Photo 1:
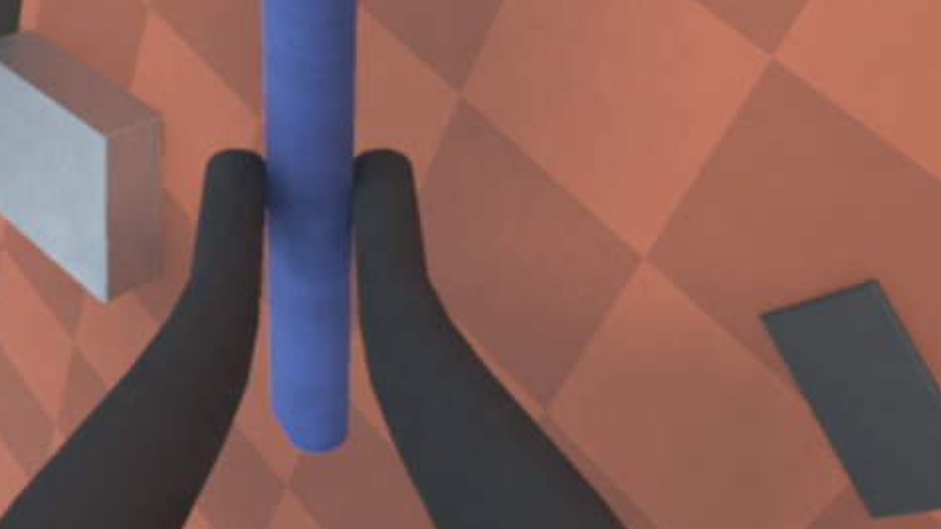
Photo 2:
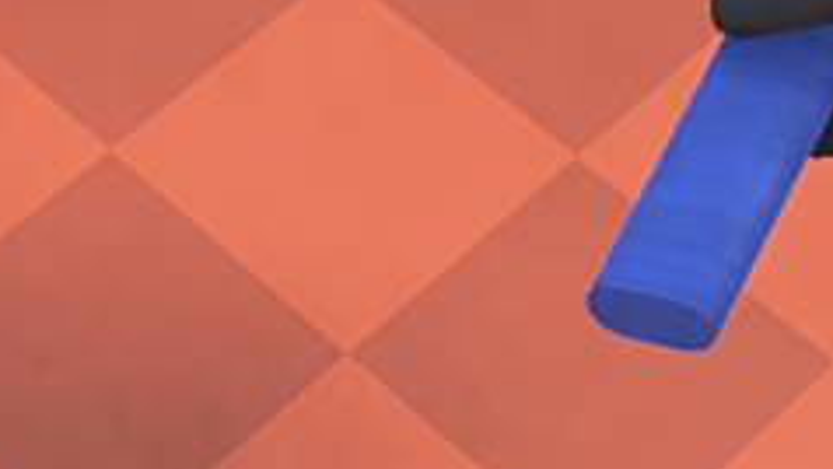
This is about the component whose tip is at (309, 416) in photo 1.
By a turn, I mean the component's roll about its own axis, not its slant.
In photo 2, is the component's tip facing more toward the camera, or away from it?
Toward
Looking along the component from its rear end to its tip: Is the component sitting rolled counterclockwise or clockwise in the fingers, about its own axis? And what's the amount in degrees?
24° counterclockwise
